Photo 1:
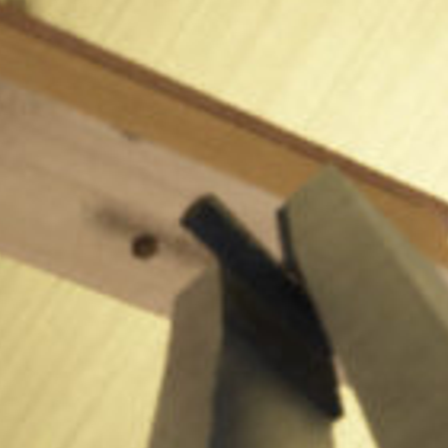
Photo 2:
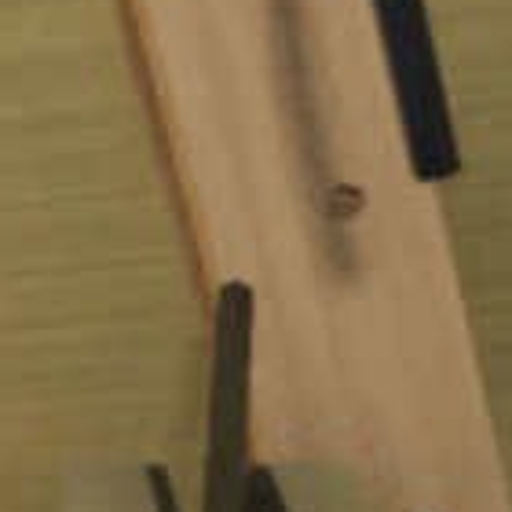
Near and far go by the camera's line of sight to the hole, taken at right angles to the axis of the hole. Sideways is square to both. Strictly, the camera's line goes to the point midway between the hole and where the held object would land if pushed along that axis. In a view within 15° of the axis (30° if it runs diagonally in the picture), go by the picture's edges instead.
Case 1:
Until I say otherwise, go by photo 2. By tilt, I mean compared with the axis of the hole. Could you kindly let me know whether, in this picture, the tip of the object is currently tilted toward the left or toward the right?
The tip is tilted toward the right.
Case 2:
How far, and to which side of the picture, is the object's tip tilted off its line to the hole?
13.7° to the right
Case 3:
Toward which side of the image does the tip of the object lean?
Right
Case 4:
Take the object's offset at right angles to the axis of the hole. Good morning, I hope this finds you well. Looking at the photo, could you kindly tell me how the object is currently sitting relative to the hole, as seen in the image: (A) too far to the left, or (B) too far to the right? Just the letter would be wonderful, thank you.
A
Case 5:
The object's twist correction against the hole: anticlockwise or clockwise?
The twist correction is anticlockwise.
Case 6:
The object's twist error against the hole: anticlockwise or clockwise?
The twist error is clockwise.
